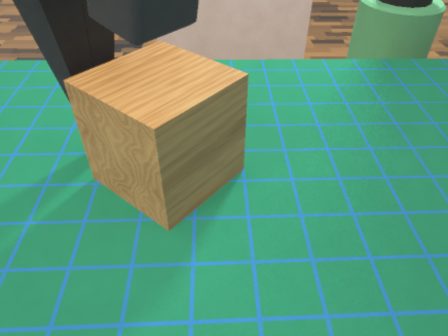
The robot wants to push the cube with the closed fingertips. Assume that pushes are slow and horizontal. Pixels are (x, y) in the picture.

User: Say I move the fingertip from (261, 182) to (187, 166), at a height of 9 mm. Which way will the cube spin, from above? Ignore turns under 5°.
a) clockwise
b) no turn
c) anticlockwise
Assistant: b
